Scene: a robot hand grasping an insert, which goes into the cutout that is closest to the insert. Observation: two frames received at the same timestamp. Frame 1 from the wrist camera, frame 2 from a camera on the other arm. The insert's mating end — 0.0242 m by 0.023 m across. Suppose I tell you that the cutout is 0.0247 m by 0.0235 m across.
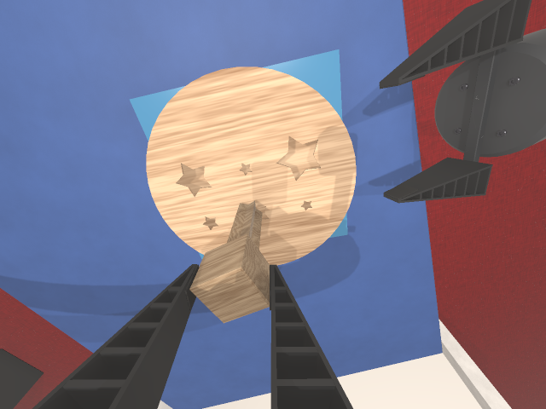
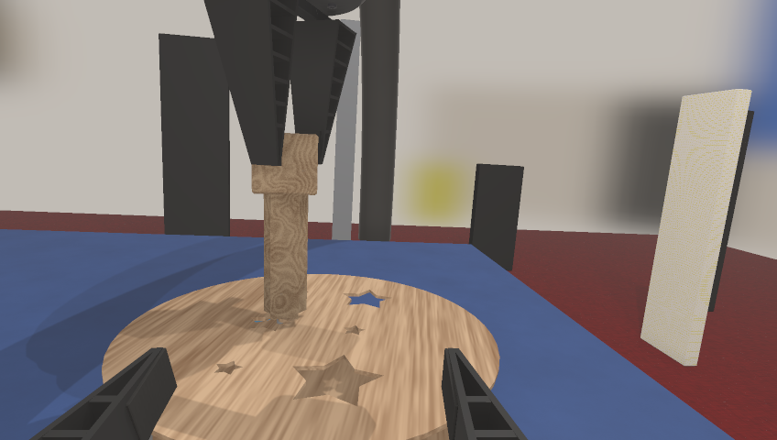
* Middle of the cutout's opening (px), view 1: (257, 214)
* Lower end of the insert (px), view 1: (249, 210)
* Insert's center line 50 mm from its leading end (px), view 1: (243, 241)
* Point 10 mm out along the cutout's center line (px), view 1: (257, 219)
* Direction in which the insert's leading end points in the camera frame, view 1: [-0.01, -0.44, 0.90]
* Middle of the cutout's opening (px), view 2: (268, 322)
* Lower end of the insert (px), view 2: (285, 312)
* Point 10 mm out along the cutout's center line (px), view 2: (269, 305)
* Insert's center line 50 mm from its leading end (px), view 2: (285, 227)
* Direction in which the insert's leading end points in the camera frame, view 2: [-0.05, 0.99, 0.16]
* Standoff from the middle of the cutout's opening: 0.004 m
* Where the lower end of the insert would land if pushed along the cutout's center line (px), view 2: (285, 318)
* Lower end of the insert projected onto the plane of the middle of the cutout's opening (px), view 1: (250, 209)
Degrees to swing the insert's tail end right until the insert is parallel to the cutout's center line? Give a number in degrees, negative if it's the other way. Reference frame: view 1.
0
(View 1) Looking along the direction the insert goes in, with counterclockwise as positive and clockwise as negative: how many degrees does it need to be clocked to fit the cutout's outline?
-16°
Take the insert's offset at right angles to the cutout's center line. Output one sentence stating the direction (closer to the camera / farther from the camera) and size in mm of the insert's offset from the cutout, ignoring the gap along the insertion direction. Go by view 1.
The insert is 4 mm closer to the camera.
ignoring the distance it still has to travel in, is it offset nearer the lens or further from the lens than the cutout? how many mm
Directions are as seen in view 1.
nearer the lens, 4 mm
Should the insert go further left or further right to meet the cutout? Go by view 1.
right
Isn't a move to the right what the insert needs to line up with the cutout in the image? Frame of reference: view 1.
Yes
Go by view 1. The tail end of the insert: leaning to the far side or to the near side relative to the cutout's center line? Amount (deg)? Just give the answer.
Far side, 1°
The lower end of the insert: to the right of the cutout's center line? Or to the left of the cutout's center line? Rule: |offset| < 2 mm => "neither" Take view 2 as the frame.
Right
